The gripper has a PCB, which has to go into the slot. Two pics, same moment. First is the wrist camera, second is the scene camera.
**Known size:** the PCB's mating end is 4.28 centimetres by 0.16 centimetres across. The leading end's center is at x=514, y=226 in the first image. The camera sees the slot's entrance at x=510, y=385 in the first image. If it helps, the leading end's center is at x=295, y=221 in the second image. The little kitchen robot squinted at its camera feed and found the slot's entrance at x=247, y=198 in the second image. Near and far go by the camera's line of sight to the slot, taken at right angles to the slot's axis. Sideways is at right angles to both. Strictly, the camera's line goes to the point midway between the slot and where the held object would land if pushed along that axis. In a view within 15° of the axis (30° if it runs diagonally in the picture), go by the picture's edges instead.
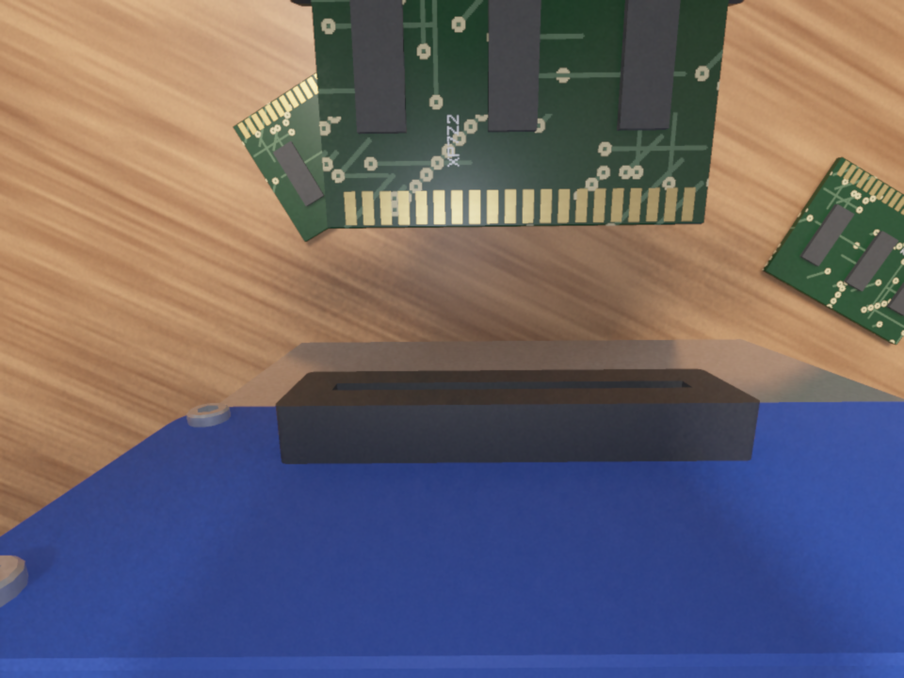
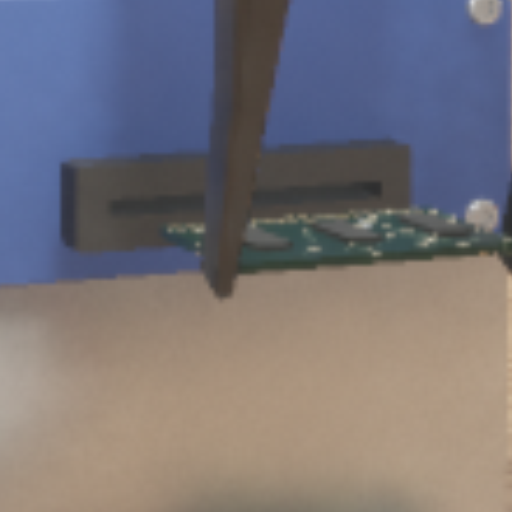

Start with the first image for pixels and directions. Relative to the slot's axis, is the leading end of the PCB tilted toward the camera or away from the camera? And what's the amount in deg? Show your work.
If it were straight, the PCB would be seen about 91° from end-on
It's seen about 90° from end-on
Its rear end leans 91 - 90 = 1° toward the camera, so its leading end points away from the camera
Answer: Away, 1°
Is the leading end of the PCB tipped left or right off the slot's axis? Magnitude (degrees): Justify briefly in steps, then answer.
Leading end at x=514, y=226
20 mm back along its center line: x=518, y=31
If it were straight, that would be at x=518, y=31
The difference has a component of 0.6 px left
At about 9.6 px/mm, that's 0.6 / 9.6 = 0.1 mm
Its rear end leans asin(0.1 / 20) = 0° that way
Answer: 0°
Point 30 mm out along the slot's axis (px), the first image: x=516, y=124
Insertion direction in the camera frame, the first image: [0.01, 0.97, 0.22]
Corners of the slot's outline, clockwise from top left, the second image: x=110, y=199, x=381, y=180, x=381, y=198, x=110, y=217
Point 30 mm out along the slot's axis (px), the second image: x=324, y=233
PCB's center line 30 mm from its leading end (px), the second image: x=378, y=256
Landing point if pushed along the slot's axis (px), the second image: x=247, y=200
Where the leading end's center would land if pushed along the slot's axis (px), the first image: x=511, y=384
